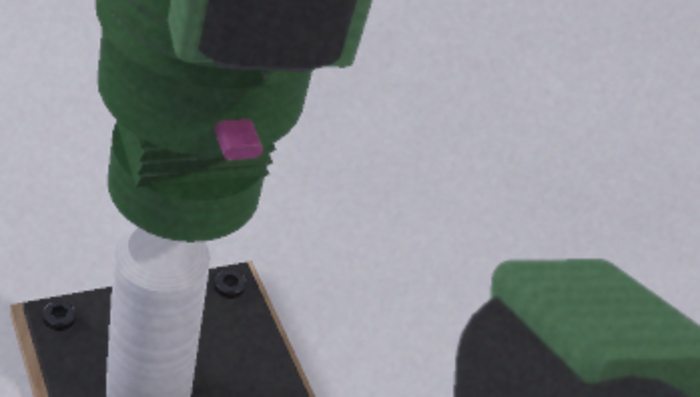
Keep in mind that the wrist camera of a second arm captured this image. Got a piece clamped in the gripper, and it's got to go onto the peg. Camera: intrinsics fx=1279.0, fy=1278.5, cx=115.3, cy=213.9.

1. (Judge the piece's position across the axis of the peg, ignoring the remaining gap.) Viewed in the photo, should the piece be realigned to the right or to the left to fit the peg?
Left
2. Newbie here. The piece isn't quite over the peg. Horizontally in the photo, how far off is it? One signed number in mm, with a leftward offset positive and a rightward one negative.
-2.0 mm
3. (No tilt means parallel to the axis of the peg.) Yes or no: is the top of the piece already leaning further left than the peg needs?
no
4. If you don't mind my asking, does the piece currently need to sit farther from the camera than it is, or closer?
closer
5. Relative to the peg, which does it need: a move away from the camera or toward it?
toward
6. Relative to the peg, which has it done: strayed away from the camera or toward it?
away
